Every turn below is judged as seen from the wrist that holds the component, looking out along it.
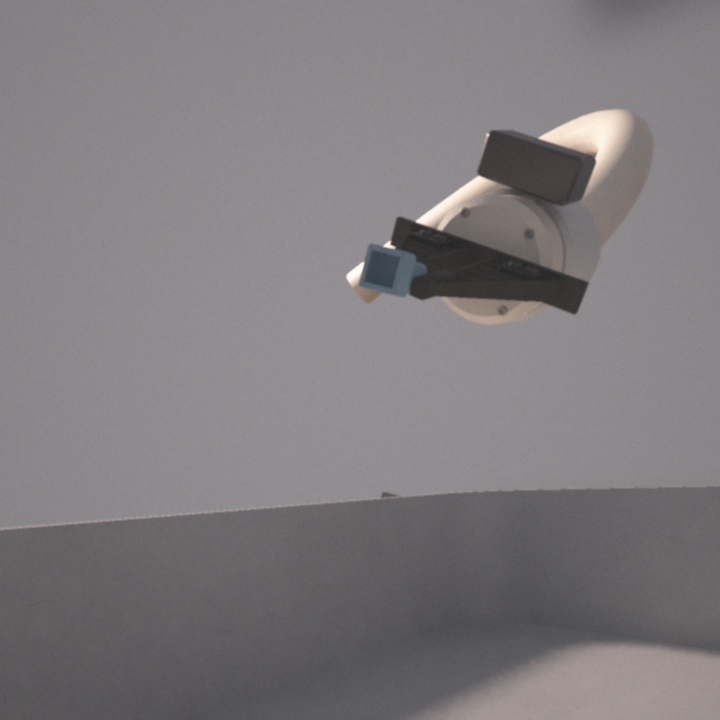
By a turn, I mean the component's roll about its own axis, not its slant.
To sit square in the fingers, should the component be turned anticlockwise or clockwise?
anticlockwise
